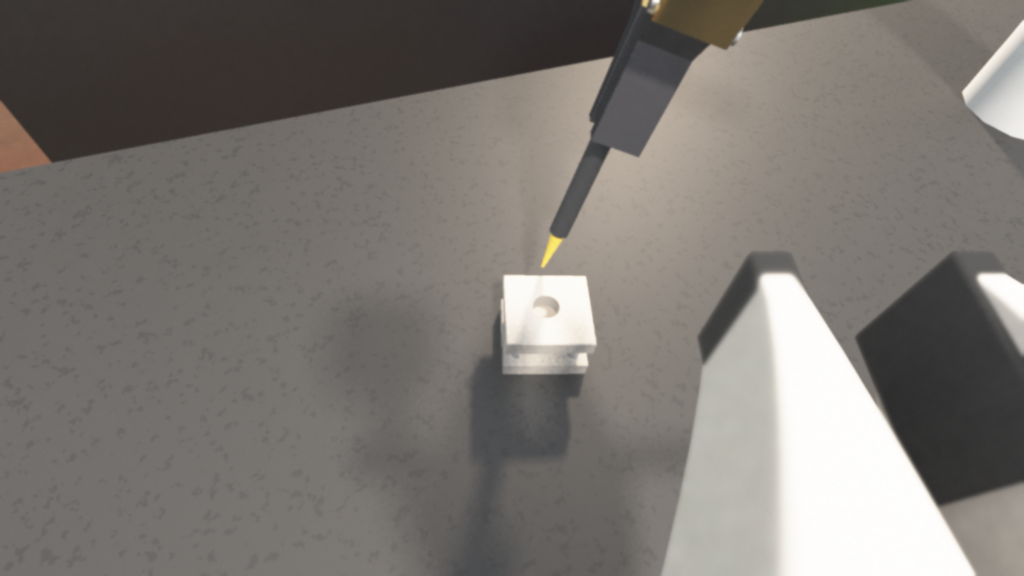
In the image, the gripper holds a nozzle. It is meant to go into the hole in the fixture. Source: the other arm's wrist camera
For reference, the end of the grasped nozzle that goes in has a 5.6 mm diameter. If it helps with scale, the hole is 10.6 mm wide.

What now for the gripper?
Tilt the nozzle's rear end 11° left and 15° closer to the camera, pivoting on its tip. Shift the nozzle 4.8 mm right and 18.8 mm closer to the camera. Then push it straight in.
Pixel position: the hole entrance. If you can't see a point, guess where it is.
(546, 306)
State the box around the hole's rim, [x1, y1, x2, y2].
[532, 295, 560, 318]
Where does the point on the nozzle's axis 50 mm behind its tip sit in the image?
(592, 160)
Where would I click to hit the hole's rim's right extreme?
(559, 309)
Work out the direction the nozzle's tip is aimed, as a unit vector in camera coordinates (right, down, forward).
[-0.32, 0.71, 0.62]
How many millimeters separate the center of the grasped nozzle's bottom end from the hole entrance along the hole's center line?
0.3 mm
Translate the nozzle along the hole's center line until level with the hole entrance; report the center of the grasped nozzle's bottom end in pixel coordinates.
(542, 266)
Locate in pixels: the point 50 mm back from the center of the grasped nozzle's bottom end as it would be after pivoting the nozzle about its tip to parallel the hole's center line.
(560, 172)
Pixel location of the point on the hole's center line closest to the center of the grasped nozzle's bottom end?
(546, 306)
